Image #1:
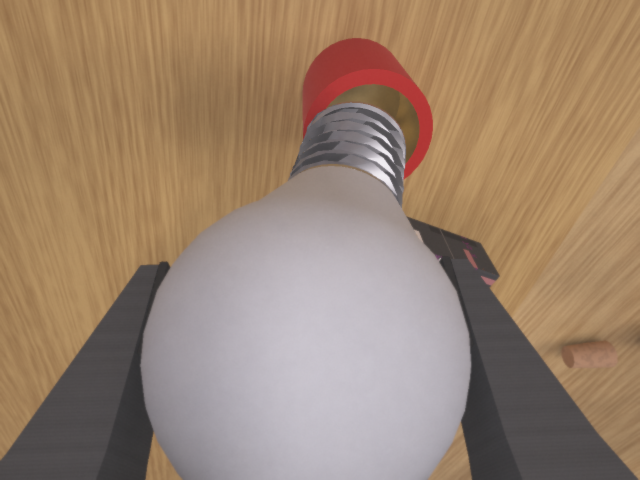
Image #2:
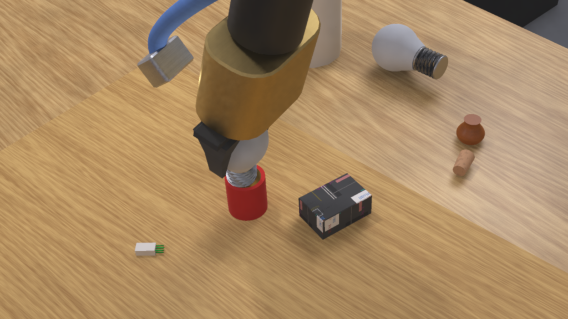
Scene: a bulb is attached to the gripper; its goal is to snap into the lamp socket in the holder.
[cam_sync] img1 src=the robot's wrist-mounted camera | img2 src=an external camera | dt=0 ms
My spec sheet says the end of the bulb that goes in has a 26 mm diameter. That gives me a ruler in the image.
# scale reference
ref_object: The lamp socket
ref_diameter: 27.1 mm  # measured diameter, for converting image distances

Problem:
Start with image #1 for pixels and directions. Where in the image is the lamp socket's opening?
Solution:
[367, 137]
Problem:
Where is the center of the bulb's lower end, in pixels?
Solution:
[355, 146]
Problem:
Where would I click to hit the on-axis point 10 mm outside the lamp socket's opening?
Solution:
[373, 153]
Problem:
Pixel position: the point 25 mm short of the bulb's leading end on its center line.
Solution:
[339, 213]
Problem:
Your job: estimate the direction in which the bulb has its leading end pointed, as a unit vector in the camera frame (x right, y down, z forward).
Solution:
[0.19, -0.73, 0.66]
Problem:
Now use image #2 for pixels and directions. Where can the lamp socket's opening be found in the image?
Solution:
[244, 176]
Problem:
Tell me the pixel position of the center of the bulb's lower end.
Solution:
[241, 174]
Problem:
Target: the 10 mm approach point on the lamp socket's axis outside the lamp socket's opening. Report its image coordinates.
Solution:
[243, 167]
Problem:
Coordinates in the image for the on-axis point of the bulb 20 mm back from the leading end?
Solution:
[240, 162]
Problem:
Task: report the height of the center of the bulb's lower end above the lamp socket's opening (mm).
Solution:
5.1
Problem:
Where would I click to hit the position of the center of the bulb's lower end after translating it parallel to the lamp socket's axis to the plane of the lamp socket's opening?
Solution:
[242, 179]
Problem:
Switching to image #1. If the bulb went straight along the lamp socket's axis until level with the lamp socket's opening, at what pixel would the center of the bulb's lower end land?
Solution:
[353, 137]
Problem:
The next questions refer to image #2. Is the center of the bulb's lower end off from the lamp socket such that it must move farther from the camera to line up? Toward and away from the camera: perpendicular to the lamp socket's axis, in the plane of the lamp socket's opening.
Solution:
Yes
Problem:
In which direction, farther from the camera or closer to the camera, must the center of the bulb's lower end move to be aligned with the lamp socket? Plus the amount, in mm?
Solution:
3.0 mm farther
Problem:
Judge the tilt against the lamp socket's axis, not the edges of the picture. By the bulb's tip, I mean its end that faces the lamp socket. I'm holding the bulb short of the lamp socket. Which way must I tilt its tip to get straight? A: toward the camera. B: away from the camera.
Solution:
A
